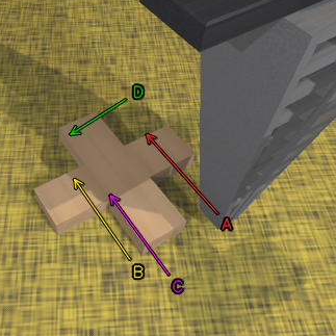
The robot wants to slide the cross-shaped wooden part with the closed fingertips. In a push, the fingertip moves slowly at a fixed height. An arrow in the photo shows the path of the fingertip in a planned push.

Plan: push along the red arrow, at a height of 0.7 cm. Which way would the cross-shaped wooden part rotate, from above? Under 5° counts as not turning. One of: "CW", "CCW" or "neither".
CCW
